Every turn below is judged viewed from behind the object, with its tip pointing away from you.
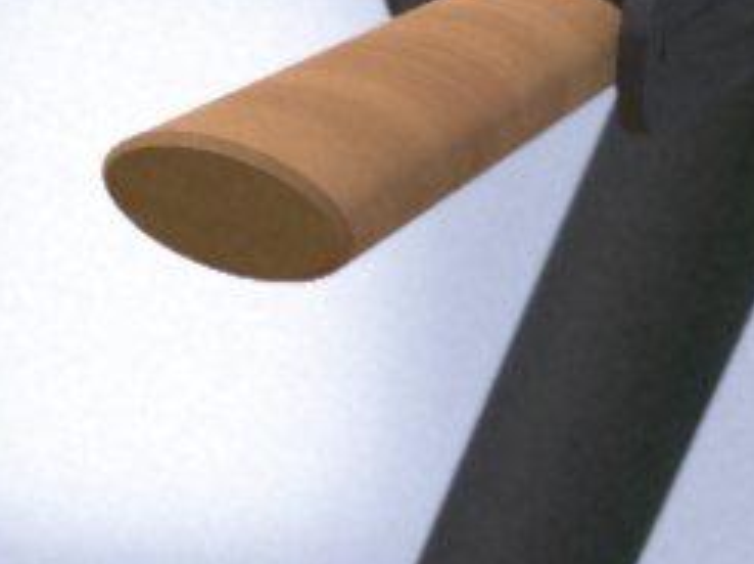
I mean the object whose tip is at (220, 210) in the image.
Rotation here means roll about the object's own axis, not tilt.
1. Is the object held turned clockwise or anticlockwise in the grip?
anticlockwise
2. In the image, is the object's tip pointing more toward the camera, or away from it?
toward
